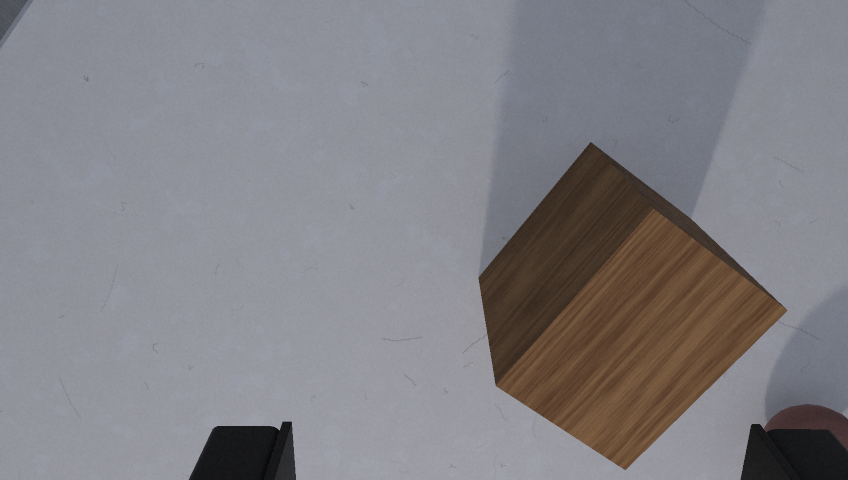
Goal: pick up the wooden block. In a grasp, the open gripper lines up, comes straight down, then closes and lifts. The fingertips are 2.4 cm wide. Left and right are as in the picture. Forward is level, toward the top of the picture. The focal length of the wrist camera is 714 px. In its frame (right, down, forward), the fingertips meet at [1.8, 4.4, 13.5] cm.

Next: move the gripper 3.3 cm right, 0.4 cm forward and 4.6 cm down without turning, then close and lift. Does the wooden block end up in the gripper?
Yes.

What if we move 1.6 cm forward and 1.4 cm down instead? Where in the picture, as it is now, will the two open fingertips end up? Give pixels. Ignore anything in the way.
[303, 359] and [723, 361]

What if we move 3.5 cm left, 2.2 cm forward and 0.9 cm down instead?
[112, 350] and [553, 352]
